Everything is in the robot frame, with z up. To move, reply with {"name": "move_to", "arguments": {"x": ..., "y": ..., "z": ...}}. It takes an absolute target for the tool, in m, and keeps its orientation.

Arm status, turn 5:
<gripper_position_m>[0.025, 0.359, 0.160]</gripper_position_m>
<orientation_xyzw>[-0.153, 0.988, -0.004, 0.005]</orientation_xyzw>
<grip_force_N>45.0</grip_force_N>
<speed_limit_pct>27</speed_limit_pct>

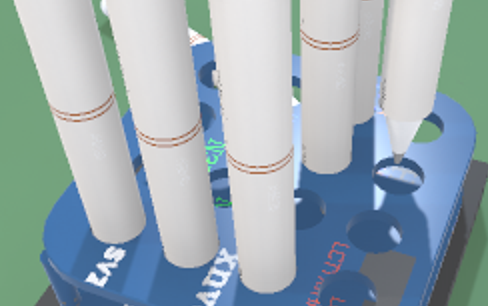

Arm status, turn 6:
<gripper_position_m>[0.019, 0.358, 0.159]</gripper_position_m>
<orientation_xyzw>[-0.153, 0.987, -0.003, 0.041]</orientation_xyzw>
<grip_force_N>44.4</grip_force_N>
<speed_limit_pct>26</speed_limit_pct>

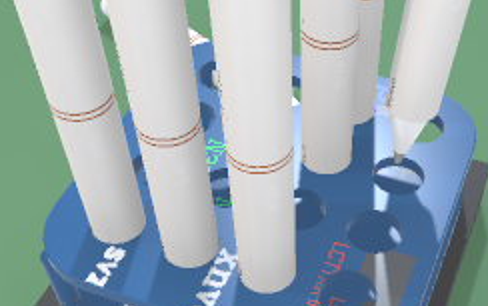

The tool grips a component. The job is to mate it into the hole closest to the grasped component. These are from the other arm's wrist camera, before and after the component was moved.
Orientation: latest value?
[-0.153, 0.987, -0.003, 0.041]

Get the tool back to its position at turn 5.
{"name": "move_to", "arguments": {"x": 0.025, "y": 0.359, "z": 0.160}}

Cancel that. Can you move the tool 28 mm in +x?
{"name": "move_to", "arguments": {"x": 0.047, "y": 0.358, "z": 0.159}}
